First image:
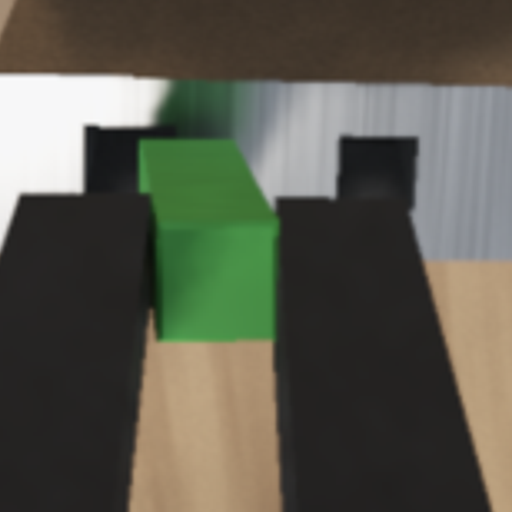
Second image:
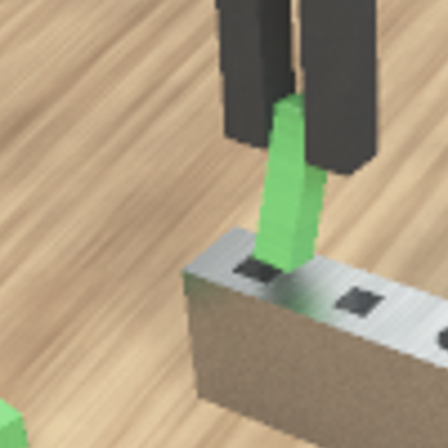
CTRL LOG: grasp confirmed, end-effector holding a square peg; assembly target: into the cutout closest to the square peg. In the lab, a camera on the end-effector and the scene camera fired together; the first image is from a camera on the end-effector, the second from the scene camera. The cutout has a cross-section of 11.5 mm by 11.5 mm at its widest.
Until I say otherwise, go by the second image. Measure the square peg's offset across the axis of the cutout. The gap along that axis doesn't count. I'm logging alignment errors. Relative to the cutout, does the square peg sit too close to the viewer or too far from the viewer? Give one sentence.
It sits too close to the viewer.
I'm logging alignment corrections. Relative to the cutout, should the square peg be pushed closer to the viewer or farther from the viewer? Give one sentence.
It should be pushed farther from the viewer.
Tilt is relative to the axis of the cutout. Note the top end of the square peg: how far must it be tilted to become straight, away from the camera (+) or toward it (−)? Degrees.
-7°
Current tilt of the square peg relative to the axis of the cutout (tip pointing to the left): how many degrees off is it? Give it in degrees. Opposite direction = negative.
12
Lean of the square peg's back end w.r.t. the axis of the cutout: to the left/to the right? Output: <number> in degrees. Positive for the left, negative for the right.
-12
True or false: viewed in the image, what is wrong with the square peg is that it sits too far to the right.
True
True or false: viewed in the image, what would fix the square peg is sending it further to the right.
False
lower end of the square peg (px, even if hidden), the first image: [186, 185]
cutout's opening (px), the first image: [128, 168]
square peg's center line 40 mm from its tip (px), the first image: [214, 271]
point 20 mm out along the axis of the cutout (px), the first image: [117, 245]
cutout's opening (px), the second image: [261, 266]
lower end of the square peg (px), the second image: [282, 259]
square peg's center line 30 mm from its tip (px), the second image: [299, 153]
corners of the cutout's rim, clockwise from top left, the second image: [230, 271], [257, 249], [292, 261], [266, 284]
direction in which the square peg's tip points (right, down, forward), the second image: [-0.10, 0.86, 0.50]
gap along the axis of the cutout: 4.7 mm
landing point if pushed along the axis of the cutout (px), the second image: [284, 274]
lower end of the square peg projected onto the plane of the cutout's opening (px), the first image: [187, 168]
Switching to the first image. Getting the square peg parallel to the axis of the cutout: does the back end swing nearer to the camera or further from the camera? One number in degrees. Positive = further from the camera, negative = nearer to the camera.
14
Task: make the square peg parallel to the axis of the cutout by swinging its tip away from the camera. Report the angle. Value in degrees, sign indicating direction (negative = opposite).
-14
